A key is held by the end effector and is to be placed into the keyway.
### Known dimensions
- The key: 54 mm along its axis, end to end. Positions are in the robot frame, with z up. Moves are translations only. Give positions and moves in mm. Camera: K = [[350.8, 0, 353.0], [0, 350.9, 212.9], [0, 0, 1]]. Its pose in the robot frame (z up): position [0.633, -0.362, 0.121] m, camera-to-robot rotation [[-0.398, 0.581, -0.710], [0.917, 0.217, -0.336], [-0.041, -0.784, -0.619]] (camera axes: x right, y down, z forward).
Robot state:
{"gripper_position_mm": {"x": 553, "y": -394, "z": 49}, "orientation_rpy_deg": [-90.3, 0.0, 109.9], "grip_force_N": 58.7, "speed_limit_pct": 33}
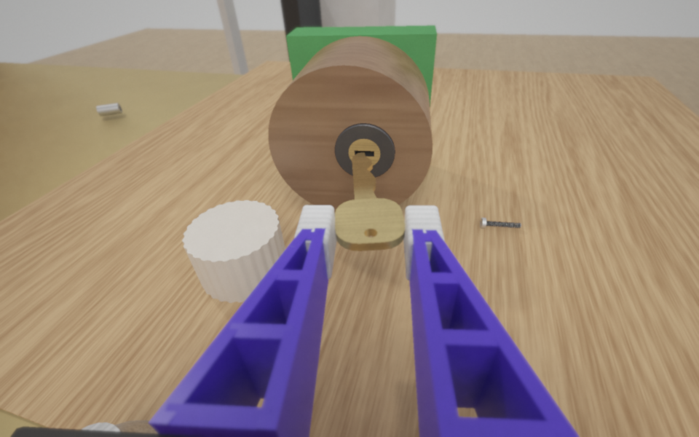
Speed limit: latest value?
33%
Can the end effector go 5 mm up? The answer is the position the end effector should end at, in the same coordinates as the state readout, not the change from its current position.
{"x": 553, "y": -394, "z": 54}
